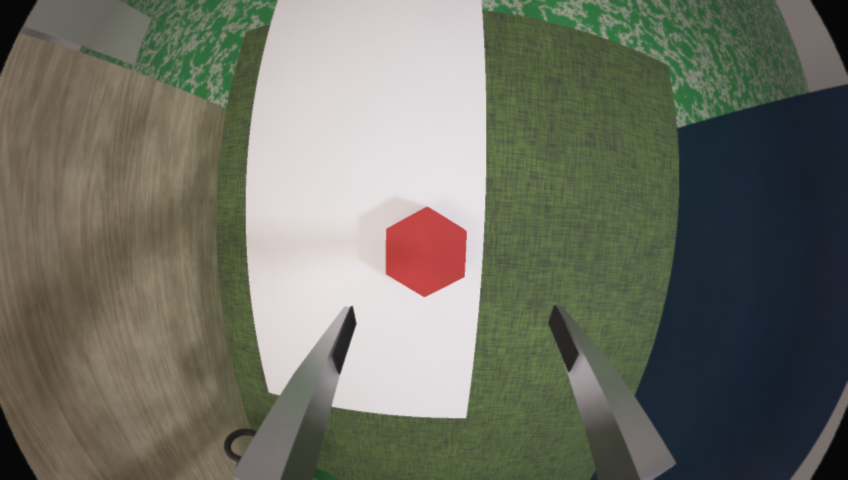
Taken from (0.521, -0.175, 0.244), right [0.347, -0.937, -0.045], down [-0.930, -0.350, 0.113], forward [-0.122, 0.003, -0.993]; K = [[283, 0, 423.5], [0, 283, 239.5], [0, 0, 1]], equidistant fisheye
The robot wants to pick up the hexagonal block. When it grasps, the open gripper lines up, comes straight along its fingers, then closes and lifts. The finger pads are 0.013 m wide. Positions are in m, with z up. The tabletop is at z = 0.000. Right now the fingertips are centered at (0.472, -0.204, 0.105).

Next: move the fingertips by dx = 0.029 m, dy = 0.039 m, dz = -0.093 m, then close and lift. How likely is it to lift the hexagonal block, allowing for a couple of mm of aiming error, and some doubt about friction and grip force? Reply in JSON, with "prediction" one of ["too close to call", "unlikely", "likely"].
{"prediction": "likely"}

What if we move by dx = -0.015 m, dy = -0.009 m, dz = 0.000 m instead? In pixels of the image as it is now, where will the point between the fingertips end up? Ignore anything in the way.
(459, 346)

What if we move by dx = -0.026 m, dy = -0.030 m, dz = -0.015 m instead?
(481, 359)

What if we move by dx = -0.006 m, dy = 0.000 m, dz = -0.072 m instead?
(446, 288)

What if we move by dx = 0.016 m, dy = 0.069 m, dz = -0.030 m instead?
(357, 237)

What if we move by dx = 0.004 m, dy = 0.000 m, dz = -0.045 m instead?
(453, 287)

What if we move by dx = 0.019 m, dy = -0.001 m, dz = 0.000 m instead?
(470, 286)

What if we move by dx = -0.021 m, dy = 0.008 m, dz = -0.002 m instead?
(427, 343)
